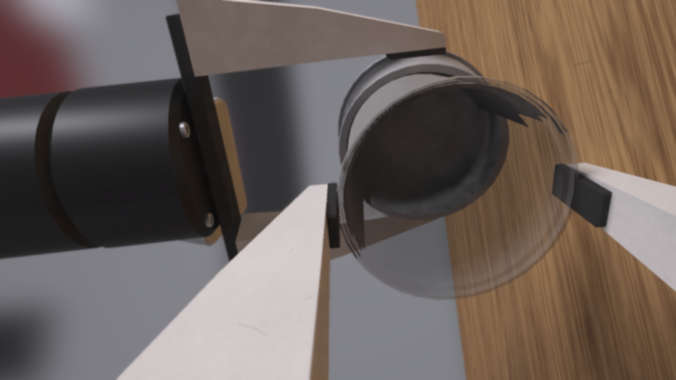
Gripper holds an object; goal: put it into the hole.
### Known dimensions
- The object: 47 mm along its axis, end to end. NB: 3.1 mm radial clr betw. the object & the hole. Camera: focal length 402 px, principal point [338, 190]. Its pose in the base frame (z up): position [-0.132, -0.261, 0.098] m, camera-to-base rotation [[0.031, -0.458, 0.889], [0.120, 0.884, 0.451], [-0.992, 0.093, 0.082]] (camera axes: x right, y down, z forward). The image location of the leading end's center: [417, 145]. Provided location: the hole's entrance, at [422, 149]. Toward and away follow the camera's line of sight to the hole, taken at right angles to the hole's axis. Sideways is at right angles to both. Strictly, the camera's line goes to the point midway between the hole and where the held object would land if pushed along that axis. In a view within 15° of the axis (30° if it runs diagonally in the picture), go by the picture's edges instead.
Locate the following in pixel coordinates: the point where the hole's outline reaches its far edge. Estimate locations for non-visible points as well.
[440, 211]
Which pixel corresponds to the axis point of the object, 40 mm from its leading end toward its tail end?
[448, 188]
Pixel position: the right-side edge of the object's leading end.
[486, 121]
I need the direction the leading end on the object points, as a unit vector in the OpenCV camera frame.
[0.00, -0.37, 0.93]
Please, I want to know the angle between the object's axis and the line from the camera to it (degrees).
19°
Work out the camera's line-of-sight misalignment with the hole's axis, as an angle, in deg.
23°
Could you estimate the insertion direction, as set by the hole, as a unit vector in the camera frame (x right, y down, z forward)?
[0.07, -0.46, 0.88]
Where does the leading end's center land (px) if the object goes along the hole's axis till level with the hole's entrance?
[416, 141]
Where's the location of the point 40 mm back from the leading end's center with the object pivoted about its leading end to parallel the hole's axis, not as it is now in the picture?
[434, 203]
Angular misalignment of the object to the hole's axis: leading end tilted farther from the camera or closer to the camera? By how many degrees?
farther, 4°
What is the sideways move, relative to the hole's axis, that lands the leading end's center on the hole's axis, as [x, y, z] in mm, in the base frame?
[-0.1, 3.1, -1.8]
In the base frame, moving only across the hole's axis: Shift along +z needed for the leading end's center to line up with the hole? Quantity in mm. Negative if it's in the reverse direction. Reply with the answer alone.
-2
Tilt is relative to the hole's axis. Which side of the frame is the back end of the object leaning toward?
Right
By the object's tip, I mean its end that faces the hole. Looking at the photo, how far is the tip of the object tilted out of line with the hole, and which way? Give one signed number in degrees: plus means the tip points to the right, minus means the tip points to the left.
-6°
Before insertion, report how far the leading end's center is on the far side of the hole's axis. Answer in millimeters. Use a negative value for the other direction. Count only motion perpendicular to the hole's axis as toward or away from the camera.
-3
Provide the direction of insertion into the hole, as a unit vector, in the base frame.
[1.00, 0.00, -0.04]
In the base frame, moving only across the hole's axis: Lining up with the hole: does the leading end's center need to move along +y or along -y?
+y
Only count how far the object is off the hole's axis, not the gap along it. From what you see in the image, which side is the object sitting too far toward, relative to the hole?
The left
